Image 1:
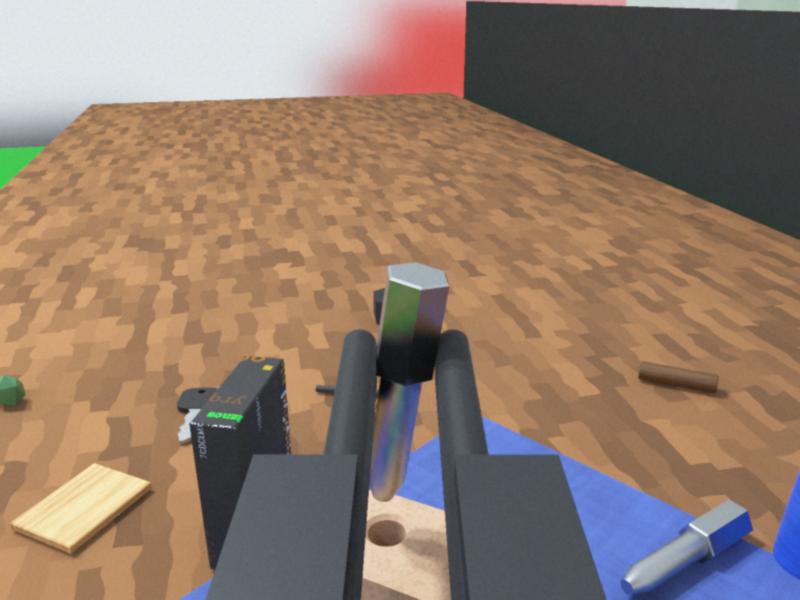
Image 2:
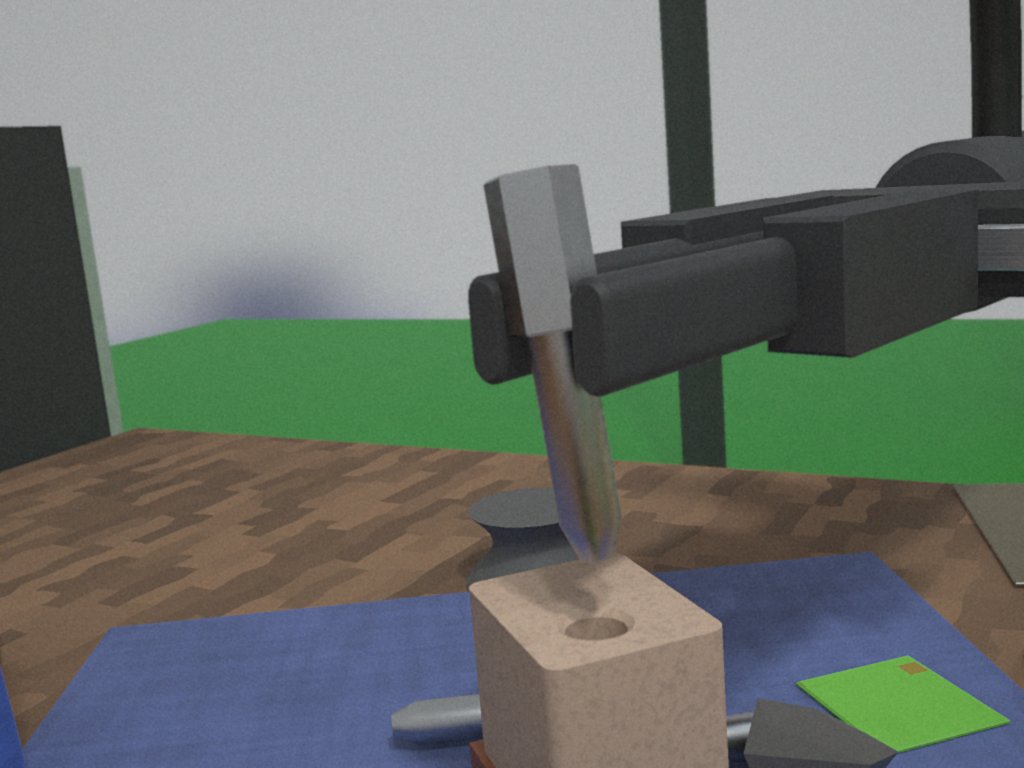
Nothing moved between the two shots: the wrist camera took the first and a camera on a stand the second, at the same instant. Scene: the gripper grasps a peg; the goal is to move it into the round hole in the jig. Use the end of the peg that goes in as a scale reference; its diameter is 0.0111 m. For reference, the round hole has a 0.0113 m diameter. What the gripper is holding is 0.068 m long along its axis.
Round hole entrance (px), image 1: [386, 529]
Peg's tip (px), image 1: [382, 494]
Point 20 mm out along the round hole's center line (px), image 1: [385, 472]
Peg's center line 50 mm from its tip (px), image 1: [408, 338]
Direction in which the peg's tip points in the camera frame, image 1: [-0.14, 0.90, 0.41]
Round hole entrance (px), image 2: [595, 623]
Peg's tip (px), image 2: [596, 556]
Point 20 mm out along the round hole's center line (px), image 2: [588, 516]
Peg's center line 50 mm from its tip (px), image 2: [547, 275]
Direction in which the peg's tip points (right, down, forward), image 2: [0.18, 0.98, 0.10]
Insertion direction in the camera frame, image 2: [0.08, 0.98, 0.20]
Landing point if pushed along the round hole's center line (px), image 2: [601, 623]
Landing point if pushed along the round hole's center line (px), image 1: [383, 530]

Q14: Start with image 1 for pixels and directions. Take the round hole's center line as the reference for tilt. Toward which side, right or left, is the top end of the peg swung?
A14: right

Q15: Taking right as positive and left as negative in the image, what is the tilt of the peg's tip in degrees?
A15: -8.1°

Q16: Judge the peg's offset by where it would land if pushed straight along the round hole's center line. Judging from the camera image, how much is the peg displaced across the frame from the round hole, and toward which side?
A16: 1 mm toward the left

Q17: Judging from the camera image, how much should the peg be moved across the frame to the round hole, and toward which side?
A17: 1 mm toward the right

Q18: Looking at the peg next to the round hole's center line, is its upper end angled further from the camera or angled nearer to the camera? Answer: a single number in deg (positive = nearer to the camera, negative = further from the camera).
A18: 1.0

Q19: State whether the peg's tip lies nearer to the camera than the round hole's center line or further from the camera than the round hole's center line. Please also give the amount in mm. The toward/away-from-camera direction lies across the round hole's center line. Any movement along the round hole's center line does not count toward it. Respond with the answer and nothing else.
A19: 0 mm
